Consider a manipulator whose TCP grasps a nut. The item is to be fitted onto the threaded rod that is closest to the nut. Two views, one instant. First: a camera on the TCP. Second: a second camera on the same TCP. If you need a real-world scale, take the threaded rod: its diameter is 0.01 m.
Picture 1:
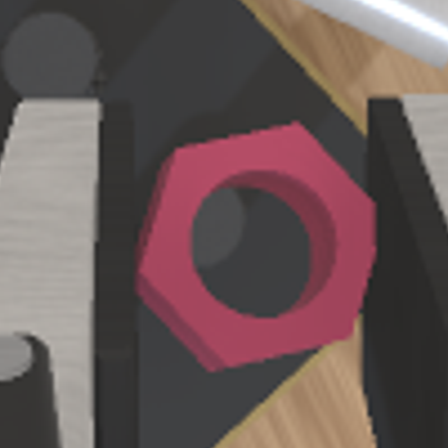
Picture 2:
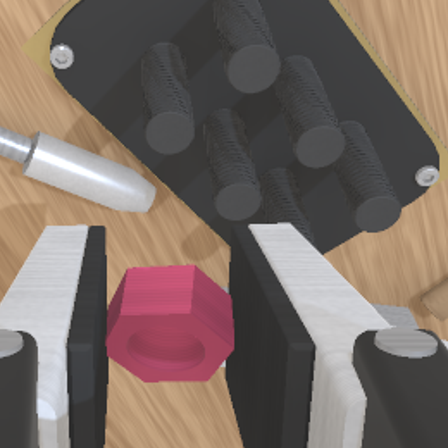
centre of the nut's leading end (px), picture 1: (243, 255)
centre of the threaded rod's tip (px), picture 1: (198, 219)
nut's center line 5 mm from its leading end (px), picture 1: (255, 248)
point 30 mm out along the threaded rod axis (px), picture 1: (209, 227)
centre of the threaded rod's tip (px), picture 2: (169, 134)
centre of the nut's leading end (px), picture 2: (171, 301)
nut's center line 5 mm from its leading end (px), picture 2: (167, 329)
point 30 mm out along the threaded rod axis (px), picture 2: (177, 230)
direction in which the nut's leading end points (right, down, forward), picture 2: [0.15, -0.76, 0.63]
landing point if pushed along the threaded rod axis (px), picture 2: (159, 126)
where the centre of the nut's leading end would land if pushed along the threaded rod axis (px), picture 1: (218, 235)

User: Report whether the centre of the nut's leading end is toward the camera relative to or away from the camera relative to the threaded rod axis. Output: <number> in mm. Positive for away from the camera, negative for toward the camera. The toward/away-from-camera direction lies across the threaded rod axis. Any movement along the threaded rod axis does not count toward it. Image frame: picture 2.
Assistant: -1.9

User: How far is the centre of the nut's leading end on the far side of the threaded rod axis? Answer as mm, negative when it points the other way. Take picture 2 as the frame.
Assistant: -1.9

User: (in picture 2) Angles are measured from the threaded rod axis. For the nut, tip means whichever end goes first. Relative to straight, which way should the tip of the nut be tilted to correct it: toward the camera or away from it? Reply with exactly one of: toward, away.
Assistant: away

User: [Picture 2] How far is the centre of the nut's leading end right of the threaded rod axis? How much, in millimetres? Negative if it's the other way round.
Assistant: -1.8

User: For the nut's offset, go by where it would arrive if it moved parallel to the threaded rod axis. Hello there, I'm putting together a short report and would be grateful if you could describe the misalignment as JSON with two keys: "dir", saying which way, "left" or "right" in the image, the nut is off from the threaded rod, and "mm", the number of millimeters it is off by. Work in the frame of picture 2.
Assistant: {"dir": "left", "mm": 1.8}

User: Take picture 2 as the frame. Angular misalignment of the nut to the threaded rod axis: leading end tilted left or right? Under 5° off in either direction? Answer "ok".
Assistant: right

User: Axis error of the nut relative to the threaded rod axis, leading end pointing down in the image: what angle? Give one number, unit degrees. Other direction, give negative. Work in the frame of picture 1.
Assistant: 8.4
